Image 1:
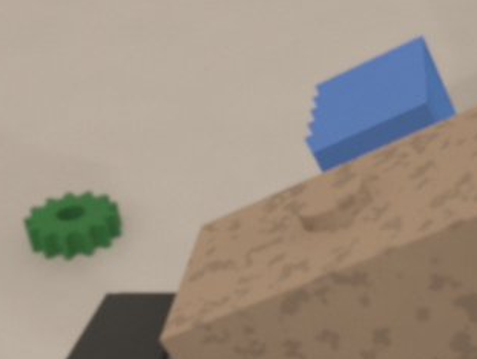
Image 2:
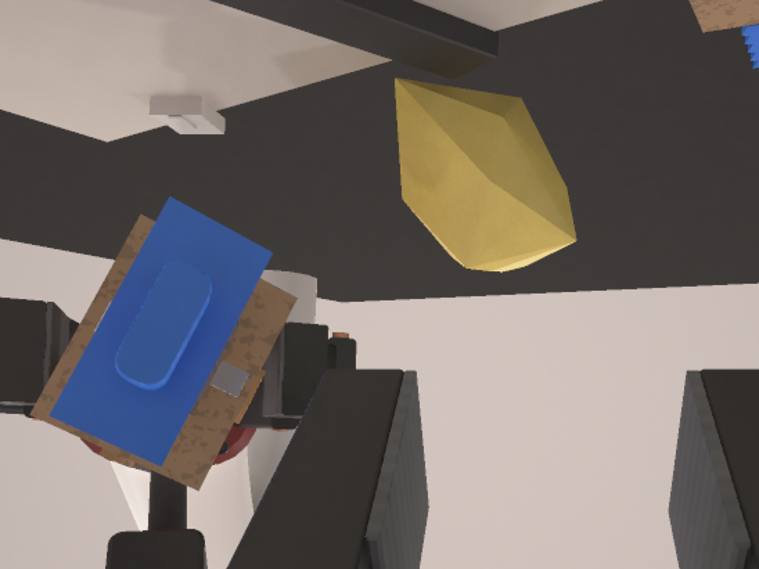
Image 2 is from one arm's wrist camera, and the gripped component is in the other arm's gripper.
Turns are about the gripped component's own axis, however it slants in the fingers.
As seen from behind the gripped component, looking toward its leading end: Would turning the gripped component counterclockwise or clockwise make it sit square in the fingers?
clockwise
